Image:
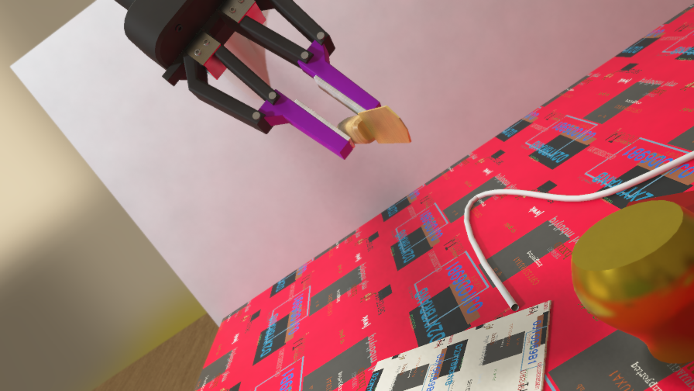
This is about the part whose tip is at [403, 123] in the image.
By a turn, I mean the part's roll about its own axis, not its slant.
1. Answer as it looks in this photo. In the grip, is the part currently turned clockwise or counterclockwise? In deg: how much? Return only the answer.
Clockwise, 15°

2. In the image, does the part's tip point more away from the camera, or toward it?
Toward

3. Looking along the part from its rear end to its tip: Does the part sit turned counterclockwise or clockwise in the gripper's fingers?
Counterclockwise

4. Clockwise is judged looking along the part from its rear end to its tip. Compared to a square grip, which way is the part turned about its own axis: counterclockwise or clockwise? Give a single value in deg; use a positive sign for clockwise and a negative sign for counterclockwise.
-15

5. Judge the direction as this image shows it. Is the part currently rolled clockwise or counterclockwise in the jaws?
Clockwise
